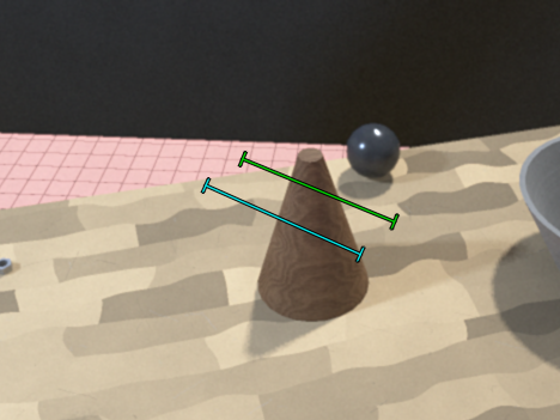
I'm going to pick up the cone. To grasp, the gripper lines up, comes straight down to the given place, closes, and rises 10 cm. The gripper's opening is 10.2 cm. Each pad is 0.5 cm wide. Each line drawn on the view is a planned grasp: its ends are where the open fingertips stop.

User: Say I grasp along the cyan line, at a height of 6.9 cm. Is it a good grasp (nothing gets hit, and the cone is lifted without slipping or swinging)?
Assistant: No.
